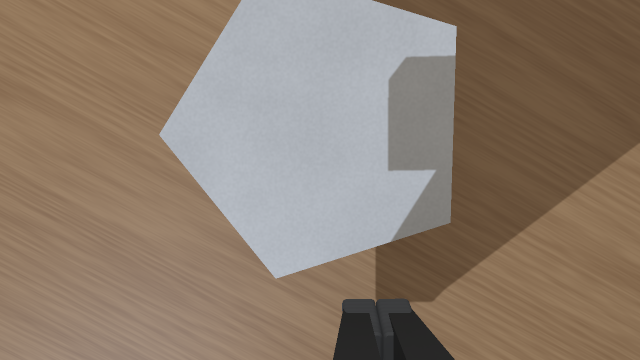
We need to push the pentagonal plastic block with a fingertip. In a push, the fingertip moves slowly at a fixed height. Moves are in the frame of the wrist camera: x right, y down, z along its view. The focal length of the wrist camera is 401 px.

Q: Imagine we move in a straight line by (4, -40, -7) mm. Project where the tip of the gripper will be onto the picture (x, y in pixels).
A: (395, 186)

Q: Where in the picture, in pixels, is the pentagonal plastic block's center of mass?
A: (321, 128)

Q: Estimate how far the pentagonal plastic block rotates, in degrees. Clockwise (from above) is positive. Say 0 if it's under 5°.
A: -18
